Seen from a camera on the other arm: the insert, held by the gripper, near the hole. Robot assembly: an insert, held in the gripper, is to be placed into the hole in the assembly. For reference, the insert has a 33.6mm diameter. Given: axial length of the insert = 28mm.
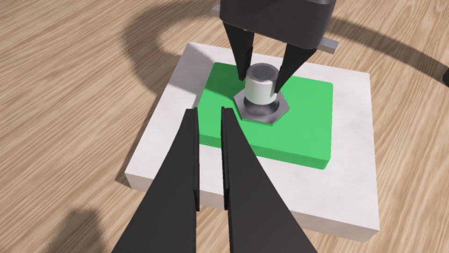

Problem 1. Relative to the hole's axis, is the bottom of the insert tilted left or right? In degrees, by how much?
1° right
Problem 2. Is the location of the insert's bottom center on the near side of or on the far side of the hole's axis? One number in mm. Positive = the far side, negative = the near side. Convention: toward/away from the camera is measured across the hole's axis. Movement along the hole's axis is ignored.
+3.1
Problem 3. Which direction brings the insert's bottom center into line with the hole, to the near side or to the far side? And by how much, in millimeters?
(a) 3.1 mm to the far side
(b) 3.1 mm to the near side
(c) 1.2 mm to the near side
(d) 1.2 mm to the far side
b
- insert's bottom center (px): (260, 93)
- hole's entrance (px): (261, 102)
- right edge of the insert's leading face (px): (276, 95)
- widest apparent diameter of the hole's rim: 36 px
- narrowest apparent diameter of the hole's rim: 27 px
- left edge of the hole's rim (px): (243, 99)
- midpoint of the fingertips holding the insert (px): (261, 82)
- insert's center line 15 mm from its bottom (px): (262, 82)
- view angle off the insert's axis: 49°
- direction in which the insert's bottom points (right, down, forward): [-0.03, 0.68, 0.73]
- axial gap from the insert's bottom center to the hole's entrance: 9.1 mm
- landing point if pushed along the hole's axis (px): (259, 99)
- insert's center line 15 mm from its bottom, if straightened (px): (262, 83)
